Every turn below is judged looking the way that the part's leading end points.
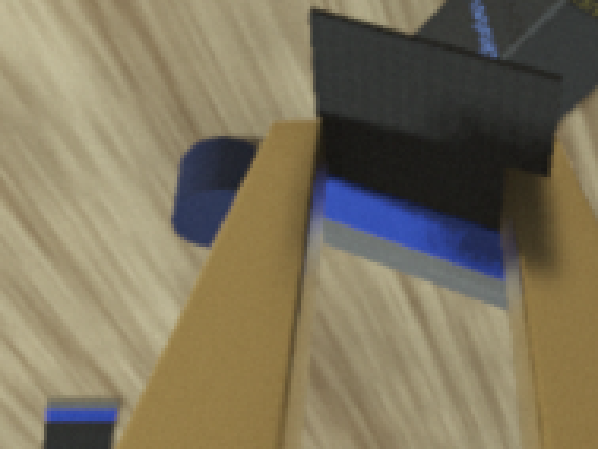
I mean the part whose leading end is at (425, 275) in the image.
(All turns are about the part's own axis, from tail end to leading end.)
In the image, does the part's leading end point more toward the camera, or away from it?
Away
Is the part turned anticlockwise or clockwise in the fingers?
Clockwise
